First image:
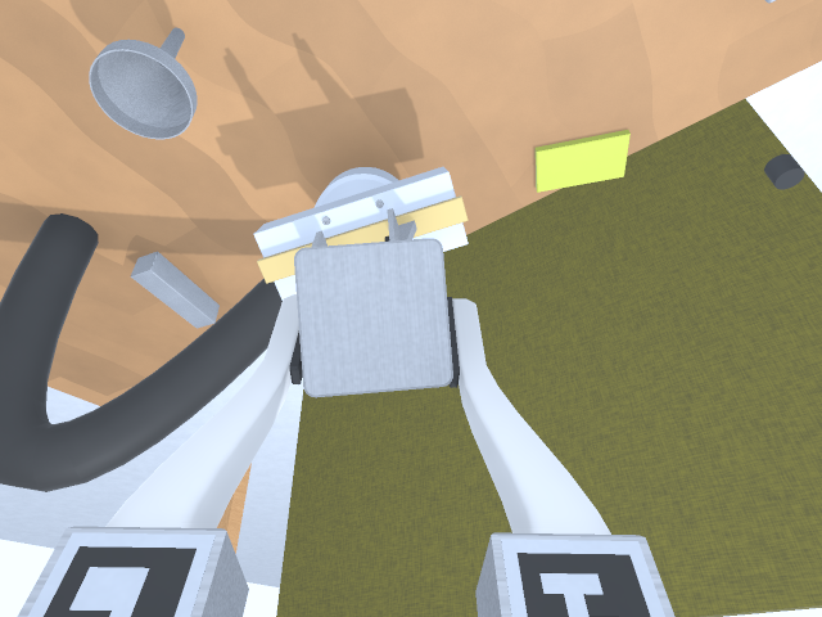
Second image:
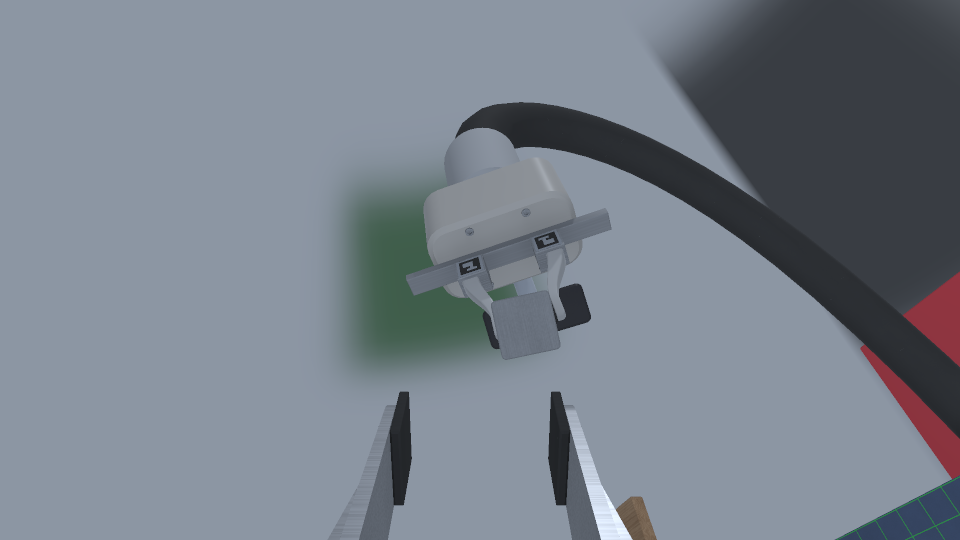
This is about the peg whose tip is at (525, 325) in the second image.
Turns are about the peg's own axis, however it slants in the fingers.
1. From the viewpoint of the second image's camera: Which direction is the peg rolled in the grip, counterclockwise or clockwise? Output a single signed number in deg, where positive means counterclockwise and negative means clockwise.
-6
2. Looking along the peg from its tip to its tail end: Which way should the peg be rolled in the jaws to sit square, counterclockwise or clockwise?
Counterclockwise
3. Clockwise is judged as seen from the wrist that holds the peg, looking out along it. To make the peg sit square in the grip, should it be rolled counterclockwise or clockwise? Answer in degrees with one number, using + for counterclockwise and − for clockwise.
-6
